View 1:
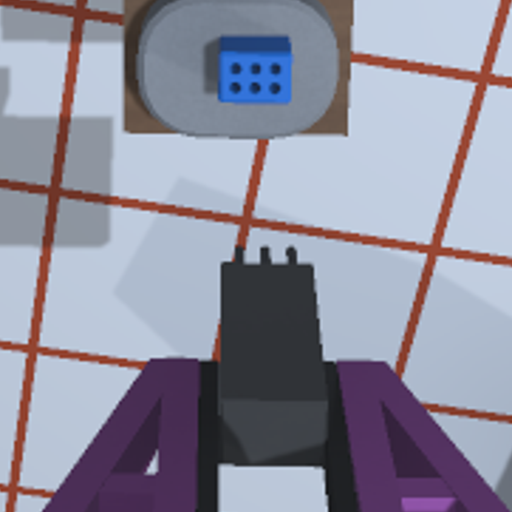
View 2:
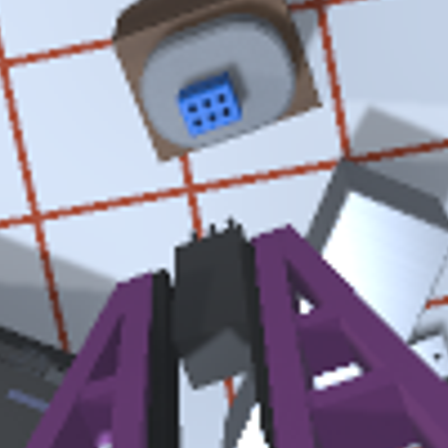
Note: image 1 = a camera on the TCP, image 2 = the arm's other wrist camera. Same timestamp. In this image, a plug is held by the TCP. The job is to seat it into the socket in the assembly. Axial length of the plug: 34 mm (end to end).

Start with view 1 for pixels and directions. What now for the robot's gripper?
It's lined up and straight, so guide it straight in.
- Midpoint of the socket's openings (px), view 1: [255, 78]
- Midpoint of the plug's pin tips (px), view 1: [264, 262]
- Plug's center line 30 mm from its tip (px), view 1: [271, 409]
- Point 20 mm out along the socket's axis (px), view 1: [258, 132]
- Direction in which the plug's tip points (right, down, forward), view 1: [0.02, -0.45, 0.90]
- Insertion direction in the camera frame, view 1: [0.02, -0.45, 0.90]
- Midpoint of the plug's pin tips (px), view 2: [215, 236]
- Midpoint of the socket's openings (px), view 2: [209, 110]
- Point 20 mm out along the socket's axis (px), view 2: [211, 146]
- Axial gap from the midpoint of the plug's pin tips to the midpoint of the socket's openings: 58.0 mm
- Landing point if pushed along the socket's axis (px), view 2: [210, 111]
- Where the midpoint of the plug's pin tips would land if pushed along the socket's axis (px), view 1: [254, 77]
